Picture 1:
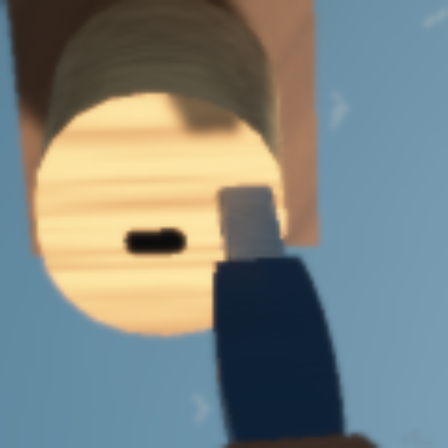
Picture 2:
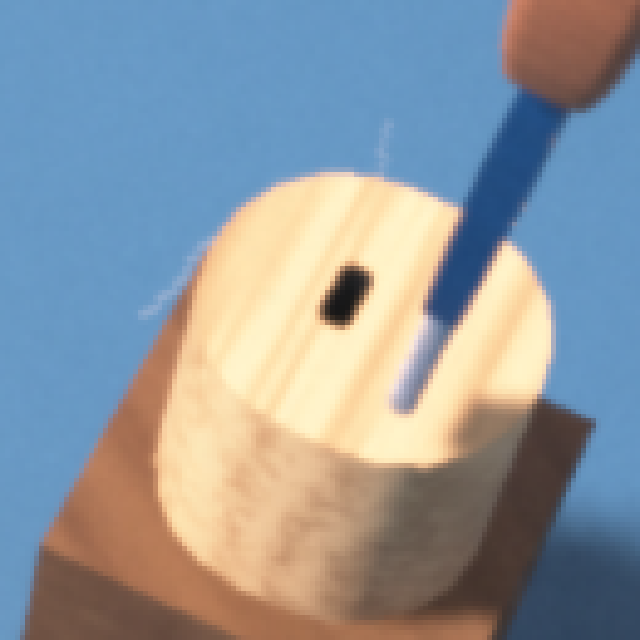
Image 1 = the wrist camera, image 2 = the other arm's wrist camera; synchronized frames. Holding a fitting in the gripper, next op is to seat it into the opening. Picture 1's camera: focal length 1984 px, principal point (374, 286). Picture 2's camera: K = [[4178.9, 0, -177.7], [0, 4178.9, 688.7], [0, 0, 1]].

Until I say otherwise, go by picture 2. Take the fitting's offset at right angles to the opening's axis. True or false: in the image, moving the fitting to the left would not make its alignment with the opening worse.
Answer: True
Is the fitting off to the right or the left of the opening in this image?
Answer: The right
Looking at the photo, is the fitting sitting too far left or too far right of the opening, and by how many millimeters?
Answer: Too far right, 6 mm
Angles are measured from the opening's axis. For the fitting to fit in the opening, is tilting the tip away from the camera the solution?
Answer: No
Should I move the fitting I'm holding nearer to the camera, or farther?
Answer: I should move it farther.
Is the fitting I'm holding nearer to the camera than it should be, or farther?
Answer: It's nearer than it should be.
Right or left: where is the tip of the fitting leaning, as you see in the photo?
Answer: left
